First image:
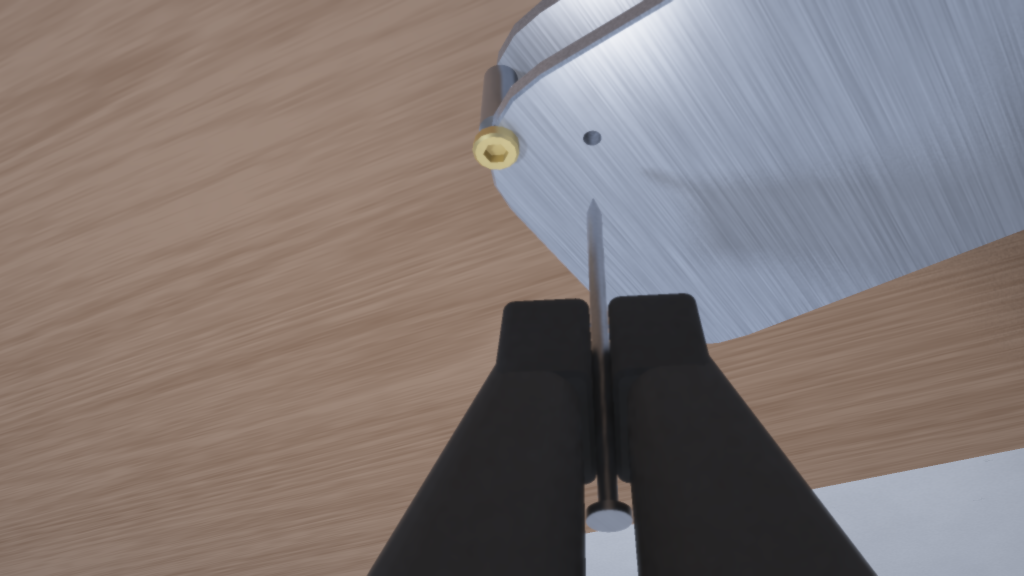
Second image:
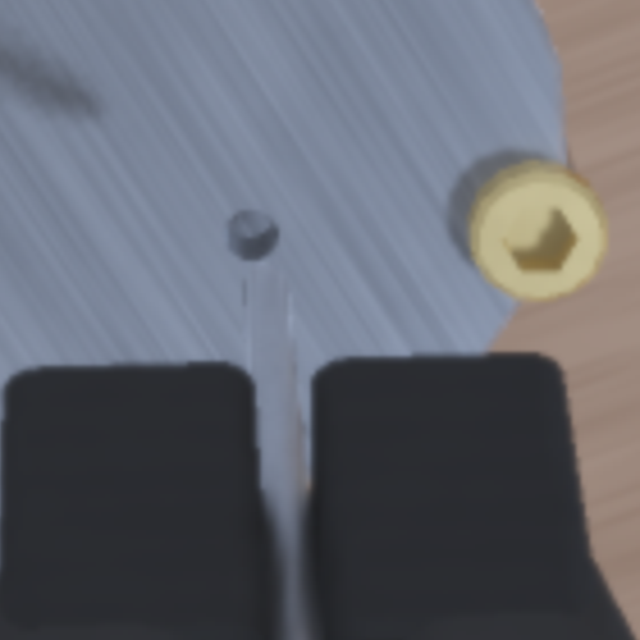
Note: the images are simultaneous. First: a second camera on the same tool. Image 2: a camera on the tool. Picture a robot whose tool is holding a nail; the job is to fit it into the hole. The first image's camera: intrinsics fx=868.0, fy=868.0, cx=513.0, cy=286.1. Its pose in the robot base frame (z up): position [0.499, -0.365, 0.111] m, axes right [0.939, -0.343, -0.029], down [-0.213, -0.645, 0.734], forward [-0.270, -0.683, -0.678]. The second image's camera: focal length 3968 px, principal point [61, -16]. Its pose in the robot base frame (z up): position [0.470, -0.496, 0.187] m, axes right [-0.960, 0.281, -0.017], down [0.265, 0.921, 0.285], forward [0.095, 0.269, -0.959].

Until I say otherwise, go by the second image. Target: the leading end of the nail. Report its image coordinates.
[263, 263]
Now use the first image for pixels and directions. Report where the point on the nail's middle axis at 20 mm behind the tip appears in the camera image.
[599, 318]
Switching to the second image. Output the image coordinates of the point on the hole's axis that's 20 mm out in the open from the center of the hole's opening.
[265, 406]
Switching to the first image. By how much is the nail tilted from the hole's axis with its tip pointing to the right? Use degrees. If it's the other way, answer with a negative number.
0.0
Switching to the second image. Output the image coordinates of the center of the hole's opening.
[251, 235]
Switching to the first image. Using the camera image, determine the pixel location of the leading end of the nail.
[593, 199]
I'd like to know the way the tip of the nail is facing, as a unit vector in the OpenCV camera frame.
[0.03, -0.73, 0.68]
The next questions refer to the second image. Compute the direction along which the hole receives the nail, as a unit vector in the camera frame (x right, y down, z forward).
[0.02, -0.28, 0.96]
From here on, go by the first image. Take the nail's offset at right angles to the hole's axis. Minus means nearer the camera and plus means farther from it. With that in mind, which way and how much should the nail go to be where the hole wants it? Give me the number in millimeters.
-2.2 mm
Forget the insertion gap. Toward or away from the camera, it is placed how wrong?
Too far away from the camera
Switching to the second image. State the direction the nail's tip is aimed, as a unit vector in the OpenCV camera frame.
[0.02, -0.28, 0.96]
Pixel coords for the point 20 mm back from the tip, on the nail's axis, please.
[279, 450]
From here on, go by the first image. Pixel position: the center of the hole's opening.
[592, 138]
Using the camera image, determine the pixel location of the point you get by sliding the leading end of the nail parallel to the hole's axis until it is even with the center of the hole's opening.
[590, 151]
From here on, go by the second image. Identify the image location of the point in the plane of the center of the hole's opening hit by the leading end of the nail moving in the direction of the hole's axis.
[256, 188]
